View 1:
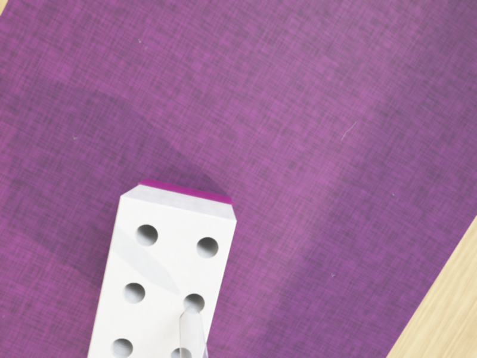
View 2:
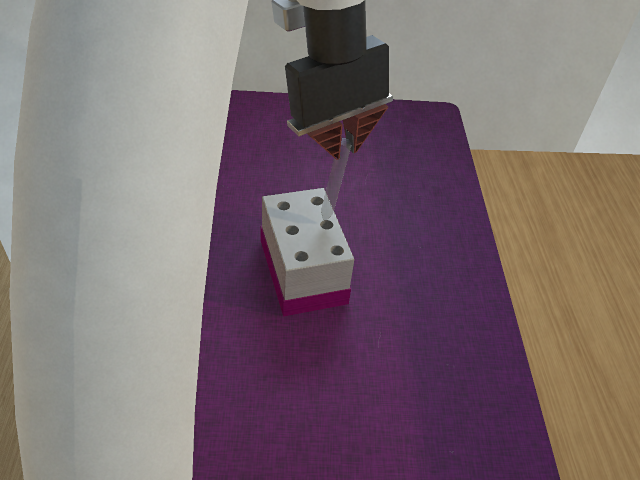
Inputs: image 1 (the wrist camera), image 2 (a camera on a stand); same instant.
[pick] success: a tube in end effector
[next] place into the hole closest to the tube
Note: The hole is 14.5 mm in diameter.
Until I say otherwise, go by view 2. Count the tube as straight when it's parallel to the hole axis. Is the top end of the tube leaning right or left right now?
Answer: Right
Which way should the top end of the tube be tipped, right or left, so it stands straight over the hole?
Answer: It should be tipped left.
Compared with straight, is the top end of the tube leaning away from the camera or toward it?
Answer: Away
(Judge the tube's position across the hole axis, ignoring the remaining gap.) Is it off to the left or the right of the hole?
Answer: left
